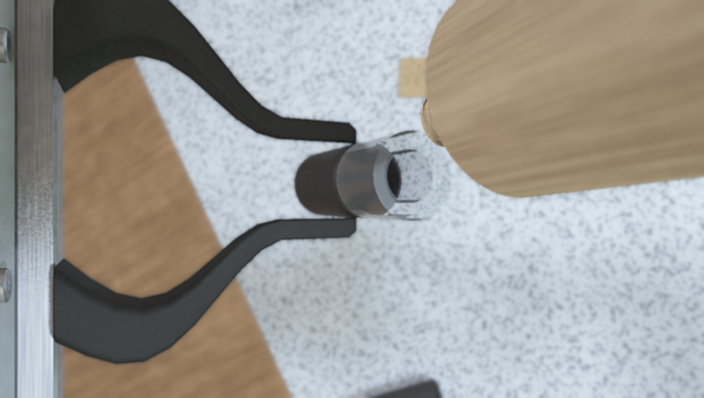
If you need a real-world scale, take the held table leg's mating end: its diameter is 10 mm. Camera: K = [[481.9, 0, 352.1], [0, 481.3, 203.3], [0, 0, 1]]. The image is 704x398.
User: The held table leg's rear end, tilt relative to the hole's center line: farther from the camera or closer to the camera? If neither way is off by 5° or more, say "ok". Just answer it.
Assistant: ok
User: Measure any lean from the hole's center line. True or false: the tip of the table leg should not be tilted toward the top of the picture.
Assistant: False
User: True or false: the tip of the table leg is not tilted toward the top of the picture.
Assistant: True
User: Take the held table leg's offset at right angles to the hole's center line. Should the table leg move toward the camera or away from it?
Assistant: away
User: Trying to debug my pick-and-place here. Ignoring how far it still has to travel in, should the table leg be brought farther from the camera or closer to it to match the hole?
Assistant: Farther
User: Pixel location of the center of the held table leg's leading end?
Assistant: (445, 118)
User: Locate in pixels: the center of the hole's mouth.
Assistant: (413, 175)
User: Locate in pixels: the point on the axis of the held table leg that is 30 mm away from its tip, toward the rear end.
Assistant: (612, 55)
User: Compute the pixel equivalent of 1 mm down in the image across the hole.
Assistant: 5.2
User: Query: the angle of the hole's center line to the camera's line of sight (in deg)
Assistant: 33°
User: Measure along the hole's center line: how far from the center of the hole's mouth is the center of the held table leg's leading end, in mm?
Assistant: 15.3 mm
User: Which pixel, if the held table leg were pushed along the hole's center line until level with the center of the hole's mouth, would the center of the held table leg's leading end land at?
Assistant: (396, 131)
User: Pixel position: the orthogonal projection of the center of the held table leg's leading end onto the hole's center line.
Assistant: (464, 170)
